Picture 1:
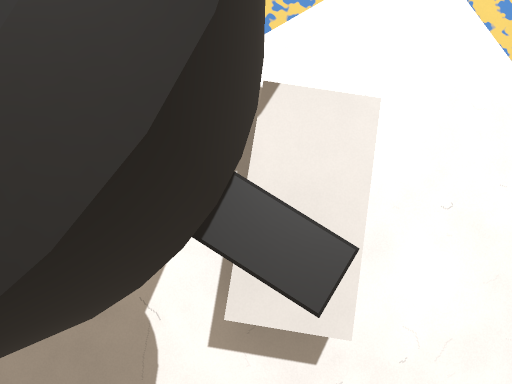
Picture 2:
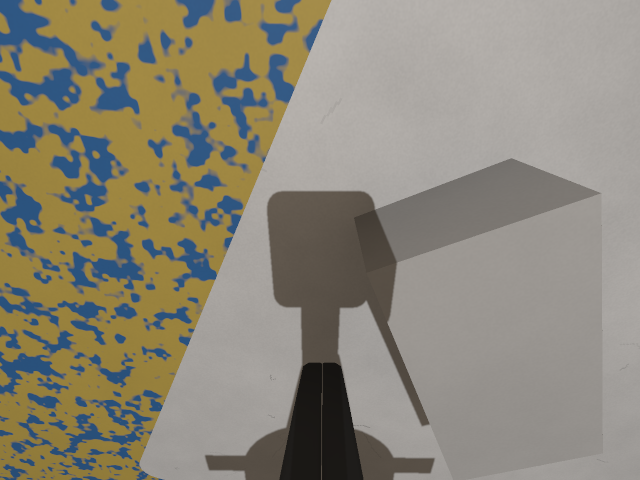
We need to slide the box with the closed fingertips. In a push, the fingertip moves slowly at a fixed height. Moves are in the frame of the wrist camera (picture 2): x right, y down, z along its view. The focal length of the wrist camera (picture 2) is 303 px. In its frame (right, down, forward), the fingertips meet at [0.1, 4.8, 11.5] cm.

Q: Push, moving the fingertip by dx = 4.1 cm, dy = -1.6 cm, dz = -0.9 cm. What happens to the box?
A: It slides along with almost no turn.
